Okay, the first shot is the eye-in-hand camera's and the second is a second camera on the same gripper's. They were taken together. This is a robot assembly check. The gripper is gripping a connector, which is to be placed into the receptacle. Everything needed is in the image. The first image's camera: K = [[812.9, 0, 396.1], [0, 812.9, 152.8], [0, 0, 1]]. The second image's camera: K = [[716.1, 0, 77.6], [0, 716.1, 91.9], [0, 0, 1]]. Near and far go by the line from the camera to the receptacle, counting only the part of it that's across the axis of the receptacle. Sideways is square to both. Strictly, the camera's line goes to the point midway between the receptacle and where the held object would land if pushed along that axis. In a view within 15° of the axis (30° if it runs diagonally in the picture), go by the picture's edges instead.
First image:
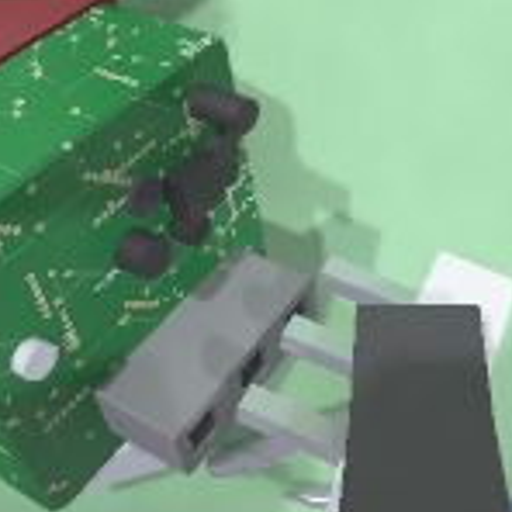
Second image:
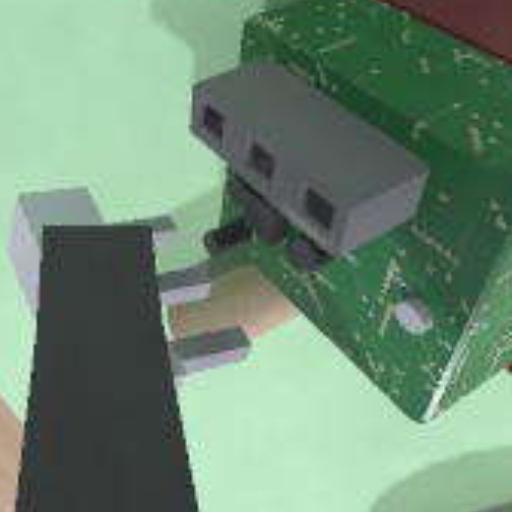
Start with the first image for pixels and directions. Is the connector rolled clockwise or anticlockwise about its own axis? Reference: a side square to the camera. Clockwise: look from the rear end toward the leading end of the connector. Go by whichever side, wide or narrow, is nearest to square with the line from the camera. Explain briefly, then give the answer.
Across its leading end, its midline runs from (237, 413) to (328, 262)
Square to the camera, that would run from (243, 429) to (328, 238)
So it's rolled about 34° clockwise
So: clockwise
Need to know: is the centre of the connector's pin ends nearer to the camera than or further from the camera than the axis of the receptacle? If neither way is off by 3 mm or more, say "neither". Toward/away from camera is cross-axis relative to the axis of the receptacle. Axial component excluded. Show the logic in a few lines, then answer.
The first image: leading end at (287, 331), receptacle at (254, 370)
The second image: leading end at (204, 281), receptacle at (258, 163)
Let g be the gap along the axis, d the offset away from the first image's camera, and s the offset downward in the first image
s ≈ -7.0 mm
In the first image it looks 1.5 mm out along the axis: 0.89 g + 0.45 d + 0.01 s = 1.5
In the second image it looks 13.6 mm across the axis (down is positive): -0.92 d + 0.38 s = 13.6
Solving: g = 10.7 mm, d = -17.7 mm
So: nearer
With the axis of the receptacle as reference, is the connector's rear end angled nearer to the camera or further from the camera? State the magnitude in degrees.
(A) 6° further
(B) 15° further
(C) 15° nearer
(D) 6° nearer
B
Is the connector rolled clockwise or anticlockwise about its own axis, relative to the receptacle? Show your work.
Across its leading end, its midline runs from (237, 413) to (328, 262)
Matched to the receptacle, that would run from (237, 416) to (329, 259)
So it's rolled about 3° clockwise
So: clockwise
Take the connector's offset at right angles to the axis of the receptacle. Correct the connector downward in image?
Yes
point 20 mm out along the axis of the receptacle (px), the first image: (362, 424)
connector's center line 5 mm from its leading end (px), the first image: (320, 345)
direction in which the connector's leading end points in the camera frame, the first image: [-0.92, -0.36, 0.16]
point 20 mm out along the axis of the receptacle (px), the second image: (151, 211)
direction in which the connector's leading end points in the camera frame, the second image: [0.92, -0.06, 0.39]
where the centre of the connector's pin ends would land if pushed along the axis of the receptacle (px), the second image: (254, 255)
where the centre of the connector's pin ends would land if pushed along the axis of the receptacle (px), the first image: (226, 302)
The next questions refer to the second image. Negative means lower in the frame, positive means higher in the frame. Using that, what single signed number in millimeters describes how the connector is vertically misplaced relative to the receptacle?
-12.6 mm
